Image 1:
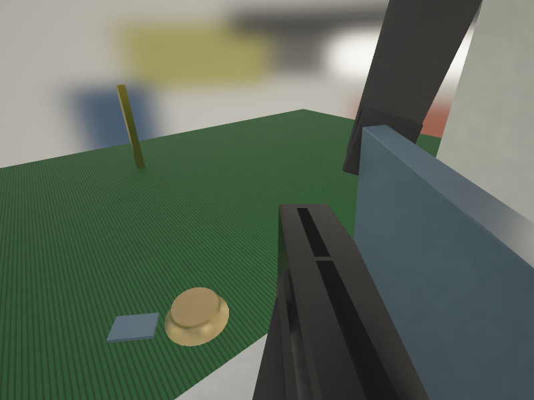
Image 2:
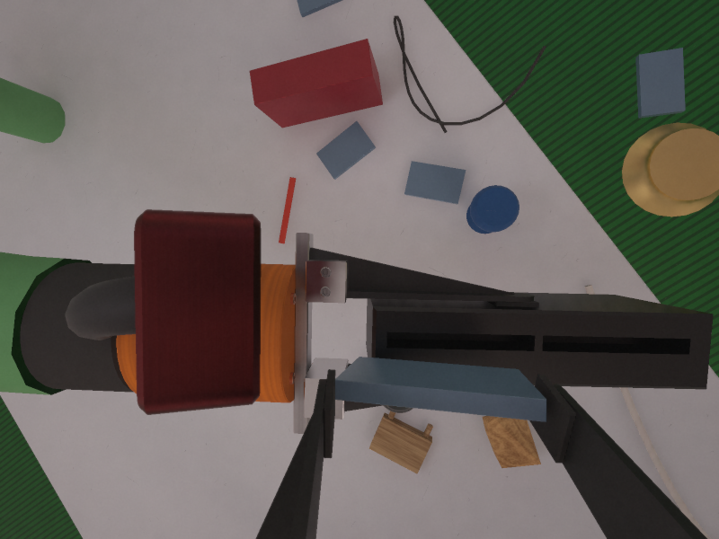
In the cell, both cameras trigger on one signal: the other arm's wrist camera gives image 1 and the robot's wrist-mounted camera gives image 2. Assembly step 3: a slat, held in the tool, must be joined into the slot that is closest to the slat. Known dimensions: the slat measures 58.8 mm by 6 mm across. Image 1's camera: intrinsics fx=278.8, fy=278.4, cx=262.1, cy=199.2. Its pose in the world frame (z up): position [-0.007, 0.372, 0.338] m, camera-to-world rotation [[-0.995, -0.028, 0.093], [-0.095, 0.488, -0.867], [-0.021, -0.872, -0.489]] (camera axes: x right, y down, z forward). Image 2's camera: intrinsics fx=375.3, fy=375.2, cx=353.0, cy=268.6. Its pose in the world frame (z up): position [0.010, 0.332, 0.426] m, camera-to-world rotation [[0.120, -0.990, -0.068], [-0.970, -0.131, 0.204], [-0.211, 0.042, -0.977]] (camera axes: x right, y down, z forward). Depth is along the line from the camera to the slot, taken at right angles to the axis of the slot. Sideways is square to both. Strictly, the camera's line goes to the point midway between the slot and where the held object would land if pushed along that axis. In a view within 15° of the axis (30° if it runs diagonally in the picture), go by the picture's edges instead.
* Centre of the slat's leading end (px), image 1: (404, 318)
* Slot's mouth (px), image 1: (346, 313)
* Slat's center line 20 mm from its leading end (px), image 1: (420, 251)
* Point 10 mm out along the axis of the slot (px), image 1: (349, 282)
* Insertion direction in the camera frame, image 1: [0.00, 0.96, 0.29]
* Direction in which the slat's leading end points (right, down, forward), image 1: [0.10, 0.86, 0.50]
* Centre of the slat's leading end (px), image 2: (434, 370)
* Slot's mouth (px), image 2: (460, 341)
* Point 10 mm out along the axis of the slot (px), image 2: (468, 348)
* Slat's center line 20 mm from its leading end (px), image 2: (434, 384)
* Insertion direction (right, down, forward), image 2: [0.00, -0.07, 1.00]
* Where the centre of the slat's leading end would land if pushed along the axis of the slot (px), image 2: (430, 363)
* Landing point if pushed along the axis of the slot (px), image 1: (399, 347)

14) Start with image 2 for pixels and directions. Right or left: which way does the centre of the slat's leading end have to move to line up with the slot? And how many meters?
0.012 m right

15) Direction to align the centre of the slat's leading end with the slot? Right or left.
Right

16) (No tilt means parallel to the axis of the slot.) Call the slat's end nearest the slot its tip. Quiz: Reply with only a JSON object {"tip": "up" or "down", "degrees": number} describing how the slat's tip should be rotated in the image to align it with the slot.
{"tip": "up", "degrees": 6}

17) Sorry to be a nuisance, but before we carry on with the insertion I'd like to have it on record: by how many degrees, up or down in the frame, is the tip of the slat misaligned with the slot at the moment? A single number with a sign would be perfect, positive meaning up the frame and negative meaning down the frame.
-6°

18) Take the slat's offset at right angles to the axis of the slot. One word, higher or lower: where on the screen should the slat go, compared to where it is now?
higher

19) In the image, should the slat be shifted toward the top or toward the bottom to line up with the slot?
Toward the top

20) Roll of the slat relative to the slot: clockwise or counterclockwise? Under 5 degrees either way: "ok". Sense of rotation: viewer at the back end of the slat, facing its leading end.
ok

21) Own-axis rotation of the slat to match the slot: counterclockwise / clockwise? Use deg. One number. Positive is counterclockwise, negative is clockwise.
0
